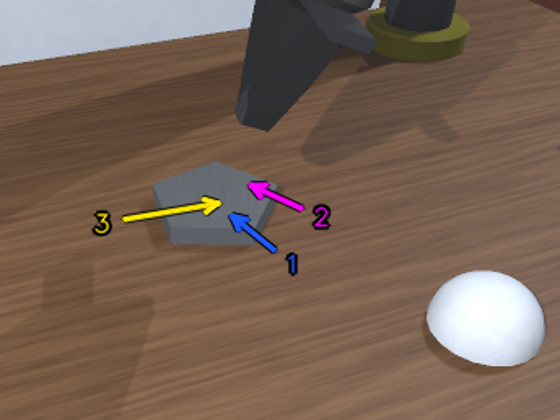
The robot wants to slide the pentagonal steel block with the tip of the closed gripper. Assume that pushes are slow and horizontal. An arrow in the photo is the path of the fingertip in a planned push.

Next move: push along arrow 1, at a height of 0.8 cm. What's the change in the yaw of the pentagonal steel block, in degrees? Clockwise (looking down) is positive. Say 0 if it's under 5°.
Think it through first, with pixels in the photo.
The push goes from (274, 249) to (232, 216).
In the photo, it goes mostly left.
The center of mass is at (214, 203).
The push's line passes through the center of mass.
Pushing left, through the center of mass, slides it with almost no turn.
Answer: 0
